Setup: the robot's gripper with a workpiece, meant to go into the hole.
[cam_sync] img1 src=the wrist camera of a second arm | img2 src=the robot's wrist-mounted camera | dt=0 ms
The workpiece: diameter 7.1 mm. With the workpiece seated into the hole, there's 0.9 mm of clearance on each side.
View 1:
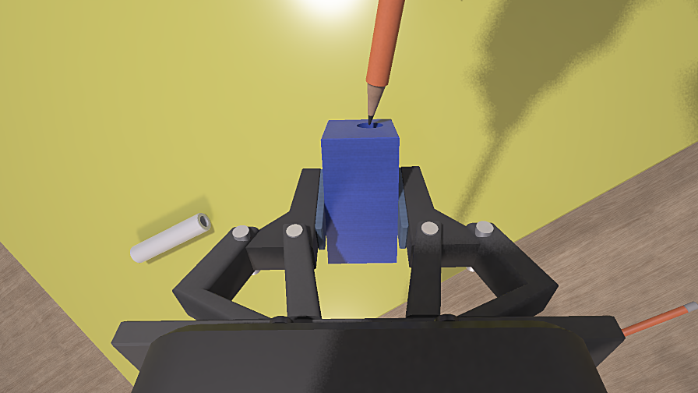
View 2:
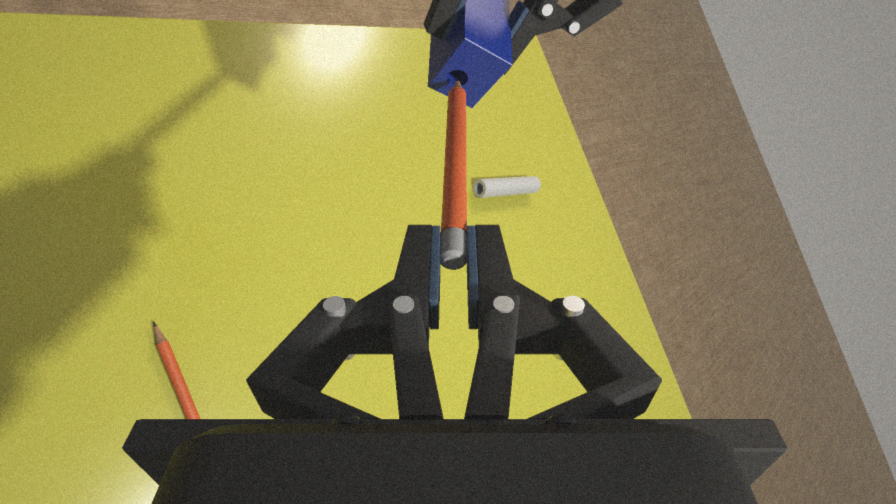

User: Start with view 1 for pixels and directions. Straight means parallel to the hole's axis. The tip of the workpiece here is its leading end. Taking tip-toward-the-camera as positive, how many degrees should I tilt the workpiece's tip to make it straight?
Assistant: 16 degrees

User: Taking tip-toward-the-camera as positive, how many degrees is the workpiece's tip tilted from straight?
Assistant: -16 degrees

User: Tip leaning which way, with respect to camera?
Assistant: Away from the camera.

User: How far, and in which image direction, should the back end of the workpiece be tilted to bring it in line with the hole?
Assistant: 10° to the left

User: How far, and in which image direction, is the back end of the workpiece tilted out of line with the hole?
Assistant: 10° to the right

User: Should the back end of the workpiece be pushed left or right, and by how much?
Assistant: Left, 10°
